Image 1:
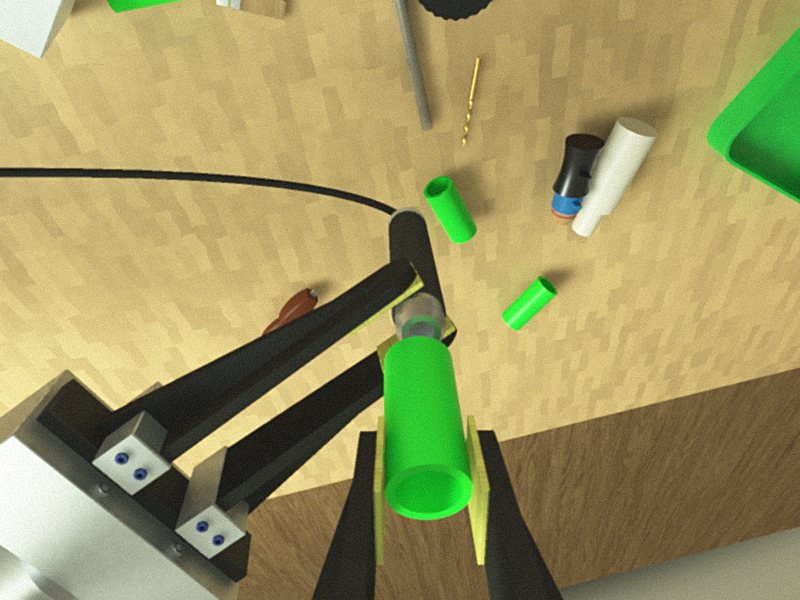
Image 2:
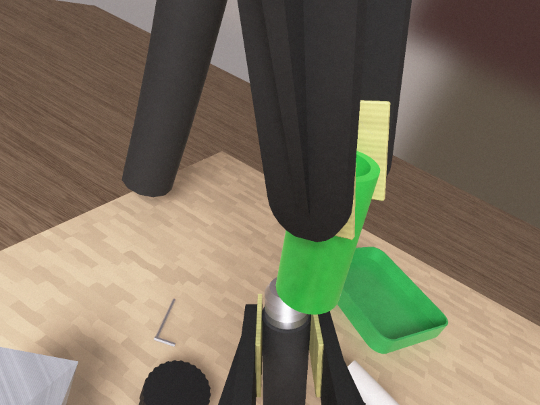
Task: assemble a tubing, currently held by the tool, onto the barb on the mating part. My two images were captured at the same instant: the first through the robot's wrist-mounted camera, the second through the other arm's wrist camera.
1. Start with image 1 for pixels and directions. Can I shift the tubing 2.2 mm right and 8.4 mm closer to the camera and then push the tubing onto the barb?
Not yet. Tilt the tubing's rear end 9° closer to the camera, pivoting on its leading end. Then make that move, and slide it straight on.
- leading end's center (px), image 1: (418, 362)
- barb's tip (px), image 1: (421, 332)
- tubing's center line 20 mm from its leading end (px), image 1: (421, 409)
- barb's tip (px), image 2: (287, 286)
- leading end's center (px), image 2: (307, 289)
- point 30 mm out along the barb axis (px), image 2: (289, 212)
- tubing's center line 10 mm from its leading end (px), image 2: (313, 267)
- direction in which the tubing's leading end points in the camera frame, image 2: [-0.12, 0.83, 0.54]
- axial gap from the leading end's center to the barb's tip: 3.6 mm
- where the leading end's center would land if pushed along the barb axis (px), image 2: (307, 297)
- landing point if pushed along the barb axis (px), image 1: (417, 356)
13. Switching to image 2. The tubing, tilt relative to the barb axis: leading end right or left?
left
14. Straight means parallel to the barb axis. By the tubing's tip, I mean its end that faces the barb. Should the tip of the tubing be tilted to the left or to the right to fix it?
The tip should be tilted to the right.
